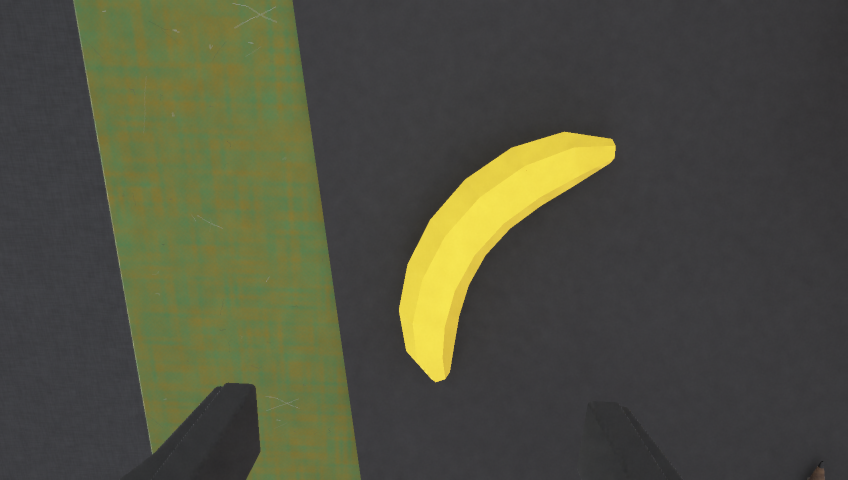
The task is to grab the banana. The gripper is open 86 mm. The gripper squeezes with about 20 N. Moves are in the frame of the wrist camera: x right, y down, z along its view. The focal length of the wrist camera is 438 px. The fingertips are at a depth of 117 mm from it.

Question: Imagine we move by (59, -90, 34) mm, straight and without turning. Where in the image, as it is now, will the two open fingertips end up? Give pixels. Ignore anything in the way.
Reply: (465, 117) and (716, 128)

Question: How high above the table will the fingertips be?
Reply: 20 mm

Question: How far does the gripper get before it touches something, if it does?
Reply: All the way

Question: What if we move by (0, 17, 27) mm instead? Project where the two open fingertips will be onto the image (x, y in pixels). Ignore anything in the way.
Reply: (289, 437) and (552, 451)

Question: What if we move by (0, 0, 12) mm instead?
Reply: (274, 402) and (566, 417)
